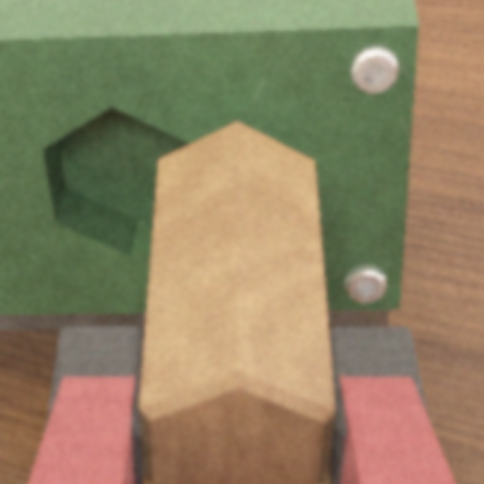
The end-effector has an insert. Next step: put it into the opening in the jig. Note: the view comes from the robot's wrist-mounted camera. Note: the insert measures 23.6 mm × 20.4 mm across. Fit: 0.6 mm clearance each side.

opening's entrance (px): (122, 185)
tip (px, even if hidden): (235, 191)
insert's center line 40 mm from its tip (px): (236, 408)
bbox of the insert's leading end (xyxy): [168, 129, 304, 247]
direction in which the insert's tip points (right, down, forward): [0.02, -0.73, 0.68]
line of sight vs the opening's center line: 31.9°
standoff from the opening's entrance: 8 mm
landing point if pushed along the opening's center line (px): (238, 162)

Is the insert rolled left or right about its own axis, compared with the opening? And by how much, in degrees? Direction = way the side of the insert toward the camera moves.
right, 3.6°

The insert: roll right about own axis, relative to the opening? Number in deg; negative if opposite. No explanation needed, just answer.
3.6

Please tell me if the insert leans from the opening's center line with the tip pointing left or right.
left

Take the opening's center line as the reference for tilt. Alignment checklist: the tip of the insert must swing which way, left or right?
right

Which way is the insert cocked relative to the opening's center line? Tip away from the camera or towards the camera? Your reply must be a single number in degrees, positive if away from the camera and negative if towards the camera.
-5.0

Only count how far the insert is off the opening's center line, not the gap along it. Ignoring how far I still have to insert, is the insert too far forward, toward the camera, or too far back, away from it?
It's too far forward.
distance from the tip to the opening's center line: 17 mm
